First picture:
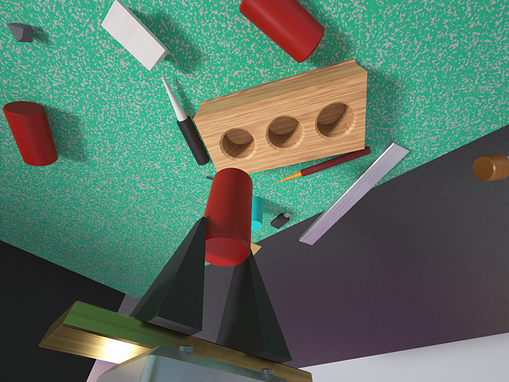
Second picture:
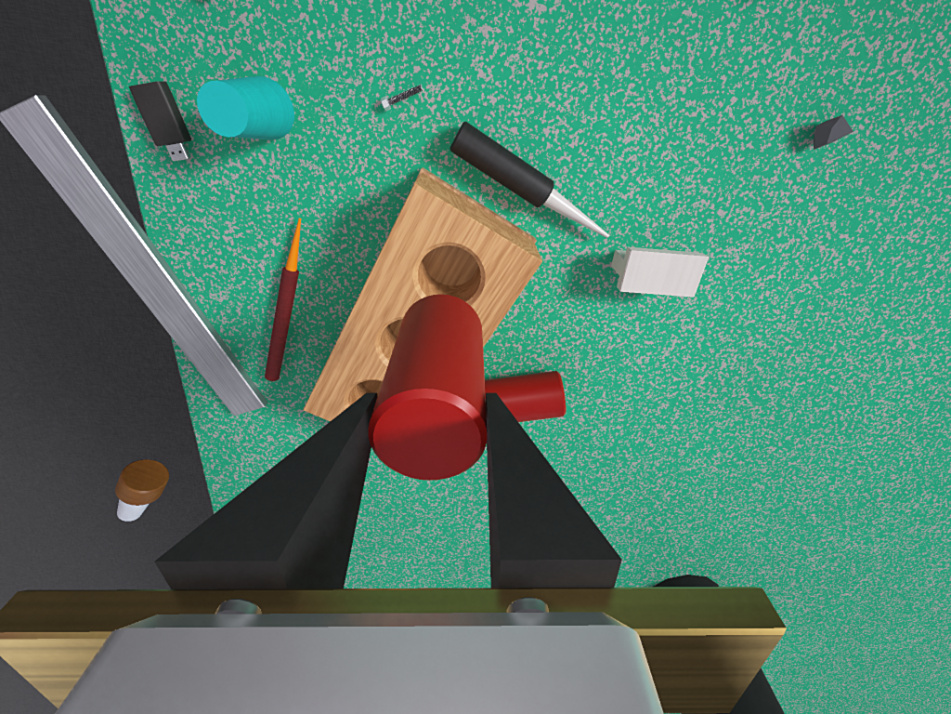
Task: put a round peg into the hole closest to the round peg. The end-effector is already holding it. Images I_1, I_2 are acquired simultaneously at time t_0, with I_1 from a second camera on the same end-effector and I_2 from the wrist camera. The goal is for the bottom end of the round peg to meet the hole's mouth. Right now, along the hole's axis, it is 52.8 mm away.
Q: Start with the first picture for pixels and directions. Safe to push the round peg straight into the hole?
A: Yes. It's lined up and straight, so guide it straight in.
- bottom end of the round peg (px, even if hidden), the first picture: (232, 183)
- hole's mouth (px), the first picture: (238, 145)
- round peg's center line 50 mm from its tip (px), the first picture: (224, 241)
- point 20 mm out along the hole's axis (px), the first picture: (236, 157)
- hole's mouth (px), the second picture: (449, 278)
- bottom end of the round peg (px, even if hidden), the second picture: (442, 330)
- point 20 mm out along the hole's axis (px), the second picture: (446, 295)
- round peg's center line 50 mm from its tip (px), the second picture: (430, 421)
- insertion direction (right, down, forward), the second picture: [-0.01, -0.51, 0.86]
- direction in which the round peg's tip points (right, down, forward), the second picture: [-0.01, -0.51, 0.86]
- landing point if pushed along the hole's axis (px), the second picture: (449, 277)
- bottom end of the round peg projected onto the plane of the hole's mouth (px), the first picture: (238, 145)
